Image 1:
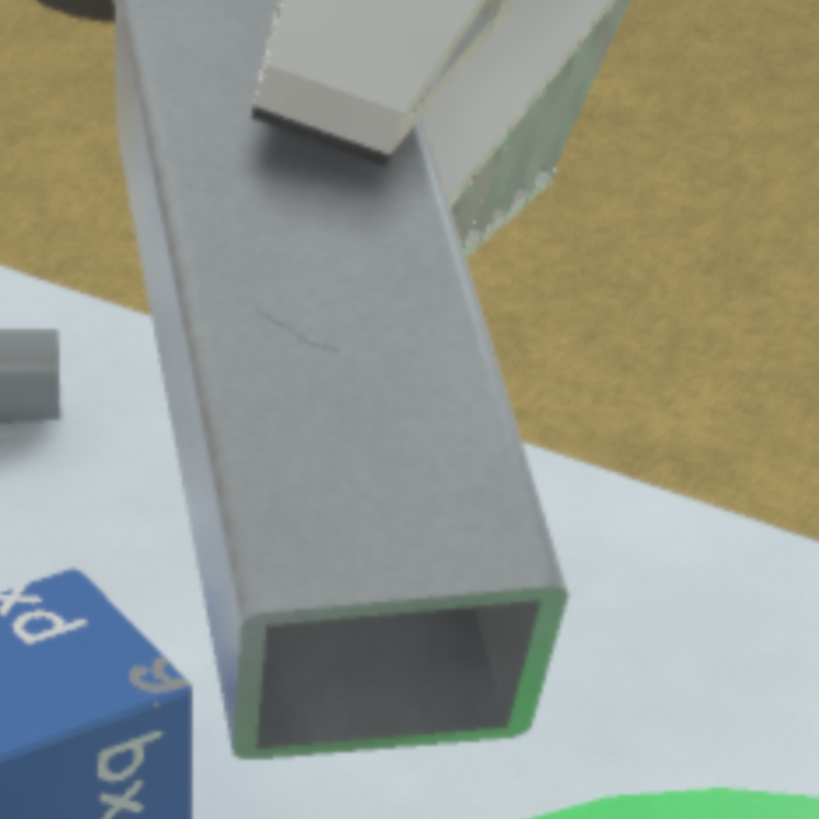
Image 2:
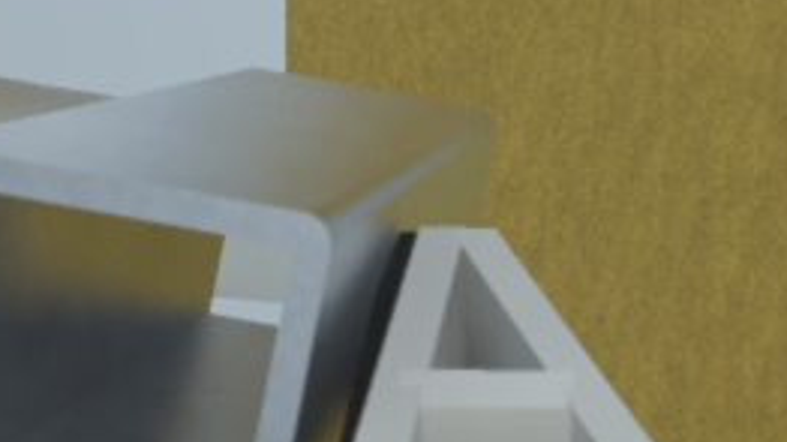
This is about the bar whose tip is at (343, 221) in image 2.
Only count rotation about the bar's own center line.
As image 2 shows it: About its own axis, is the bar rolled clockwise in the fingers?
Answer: Yes
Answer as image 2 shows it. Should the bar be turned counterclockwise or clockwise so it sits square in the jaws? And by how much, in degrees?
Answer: Counterclockwise, 10°
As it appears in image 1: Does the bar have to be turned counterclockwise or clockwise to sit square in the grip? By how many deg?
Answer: Clockwise, 10°
